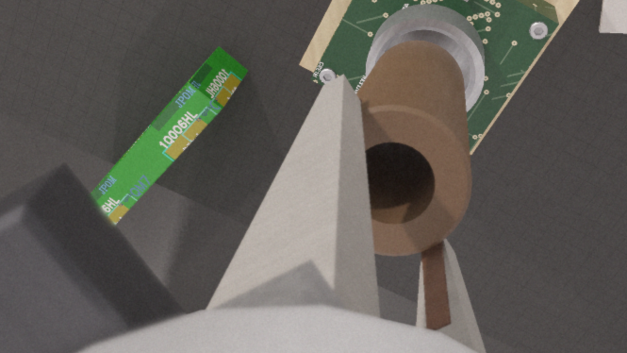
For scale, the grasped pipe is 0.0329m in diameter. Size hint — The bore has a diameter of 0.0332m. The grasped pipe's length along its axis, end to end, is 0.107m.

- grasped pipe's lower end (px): (416, 87)
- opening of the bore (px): (424, 74)
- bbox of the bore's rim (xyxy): [379, 32, 469, 114]
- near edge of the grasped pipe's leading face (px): (425, 41)
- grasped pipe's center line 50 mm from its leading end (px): (408, 120)
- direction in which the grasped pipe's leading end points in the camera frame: [0.08, -0.21, 0.97]
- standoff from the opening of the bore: 15.5 mm
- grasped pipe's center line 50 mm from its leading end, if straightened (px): (402, 163)
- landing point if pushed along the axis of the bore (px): (420, 69)
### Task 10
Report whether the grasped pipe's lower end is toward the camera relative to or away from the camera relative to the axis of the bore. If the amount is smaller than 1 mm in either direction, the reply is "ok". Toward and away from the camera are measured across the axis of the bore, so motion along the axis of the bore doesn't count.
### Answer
toward
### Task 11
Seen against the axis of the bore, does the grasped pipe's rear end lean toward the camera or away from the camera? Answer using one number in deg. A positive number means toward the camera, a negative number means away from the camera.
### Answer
15
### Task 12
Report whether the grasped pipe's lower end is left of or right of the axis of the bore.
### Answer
left
